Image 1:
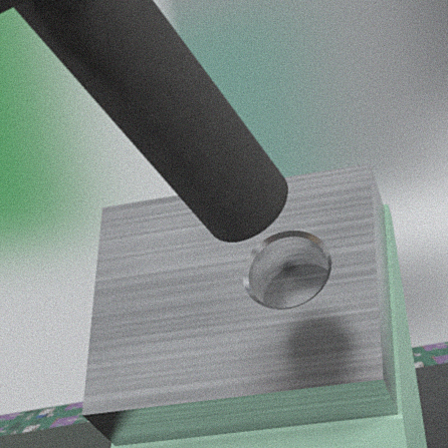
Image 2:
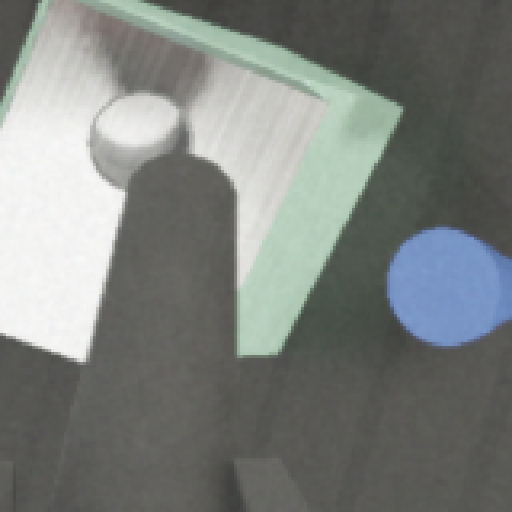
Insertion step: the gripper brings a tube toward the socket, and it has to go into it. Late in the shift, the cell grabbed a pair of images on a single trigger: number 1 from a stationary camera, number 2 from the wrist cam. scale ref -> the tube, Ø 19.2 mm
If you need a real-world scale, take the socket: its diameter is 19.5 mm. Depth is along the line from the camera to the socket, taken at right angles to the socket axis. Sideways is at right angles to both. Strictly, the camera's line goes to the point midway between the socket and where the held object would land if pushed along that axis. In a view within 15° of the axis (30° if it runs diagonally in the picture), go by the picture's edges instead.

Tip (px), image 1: [247, 204]
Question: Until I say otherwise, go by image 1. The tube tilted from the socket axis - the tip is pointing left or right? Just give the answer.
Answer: Right
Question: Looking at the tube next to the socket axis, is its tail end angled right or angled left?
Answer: Left
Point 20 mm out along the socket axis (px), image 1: [263, 223]
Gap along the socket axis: 33.1 mm
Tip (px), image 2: [180, 203]
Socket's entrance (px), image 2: [141, 143]
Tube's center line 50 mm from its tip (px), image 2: [156, 397]
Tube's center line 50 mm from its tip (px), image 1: [109, 33]
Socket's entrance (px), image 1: [286, 269]
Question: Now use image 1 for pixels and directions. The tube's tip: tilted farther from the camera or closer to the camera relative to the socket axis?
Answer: Closer
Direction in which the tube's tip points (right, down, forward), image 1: [0.46, 0.53, 0.71]
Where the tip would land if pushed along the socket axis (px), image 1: [287, 283]
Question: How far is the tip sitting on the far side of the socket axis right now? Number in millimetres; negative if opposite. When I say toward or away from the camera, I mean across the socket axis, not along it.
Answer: -3.8
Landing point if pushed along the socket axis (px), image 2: [159, 149]
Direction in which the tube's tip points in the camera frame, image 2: [0.17, -0.43, 0.89]
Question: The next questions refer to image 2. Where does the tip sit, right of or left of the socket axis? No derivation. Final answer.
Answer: Right
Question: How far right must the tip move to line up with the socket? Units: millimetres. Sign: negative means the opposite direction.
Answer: -3.1
